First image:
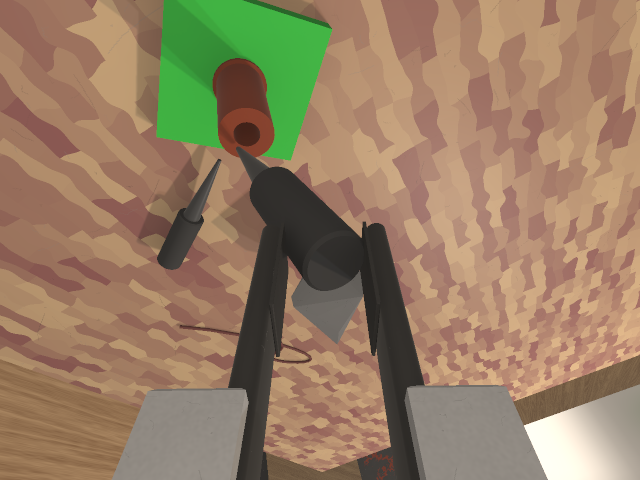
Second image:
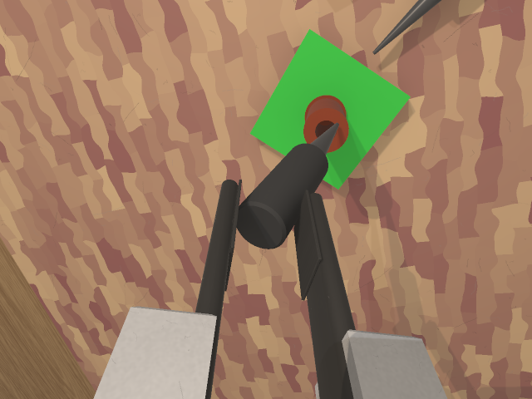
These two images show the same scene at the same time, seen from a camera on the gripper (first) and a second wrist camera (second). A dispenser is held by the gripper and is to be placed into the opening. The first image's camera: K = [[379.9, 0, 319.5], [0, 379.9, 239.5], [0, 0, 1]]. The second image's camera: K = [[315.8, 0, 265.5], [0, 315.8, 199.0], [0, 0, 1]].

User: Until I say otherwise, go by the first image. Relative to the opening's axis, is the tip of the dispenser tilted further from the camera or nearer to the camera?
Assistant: further
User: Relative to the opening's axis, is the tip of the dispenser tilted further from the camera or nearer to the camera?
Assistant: further
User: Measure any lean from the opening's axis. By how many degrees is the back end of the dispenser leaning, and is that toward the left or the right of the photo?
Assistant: 13°, toward the right.
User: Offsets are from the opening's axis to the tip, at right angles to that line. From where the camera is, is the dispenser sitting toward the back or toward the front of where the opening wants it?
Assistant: back
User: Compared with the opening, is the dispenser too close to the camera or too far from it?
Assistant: Too far
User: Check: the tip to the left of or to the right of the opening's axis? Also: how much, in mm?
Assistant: 4.7 mm left
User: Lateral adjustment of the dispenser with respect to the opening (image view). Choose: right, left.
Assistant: Right
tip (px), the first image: (238, 148)
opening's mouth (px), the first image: (246, 134)
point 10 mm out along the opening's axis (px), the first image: (248, 145)
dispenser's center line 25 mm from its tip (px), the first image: (253, 166)
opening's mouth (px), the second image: (325, 131)
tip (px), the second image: (337, 124)
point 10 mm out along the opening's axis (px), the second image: (326, 134)
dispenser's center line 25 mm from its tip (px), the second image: (324, 140)
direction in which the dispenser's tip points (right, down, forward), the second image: [0.42, -0.50, 0.76]
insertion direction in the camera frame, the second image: [0.16, -0.40, 0.90]
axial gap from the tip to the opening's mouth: 2.5 mm
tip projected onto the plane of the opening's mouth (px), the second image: (336, 123)
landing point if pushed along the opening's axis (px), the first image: (237, 145)
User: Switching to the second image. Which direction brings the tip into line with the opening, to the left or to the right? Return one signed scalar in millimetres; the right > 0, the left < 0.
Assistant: -5.9
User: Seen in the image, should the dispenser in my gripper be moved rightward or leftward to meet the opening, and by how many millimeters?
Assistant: Leftward, 5.9 mm
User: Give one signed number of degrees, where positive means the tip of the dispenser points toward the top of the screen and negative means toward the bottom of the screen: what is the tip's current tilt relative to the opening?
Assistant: 9
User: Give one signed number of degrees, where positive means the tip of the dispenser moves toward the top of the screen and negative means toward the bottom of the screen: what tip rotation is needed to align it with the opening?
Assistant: -9
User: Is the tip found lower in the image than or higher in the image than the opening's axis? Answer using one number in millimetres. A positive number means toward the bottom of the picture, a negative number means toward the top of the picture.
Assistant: -4.3
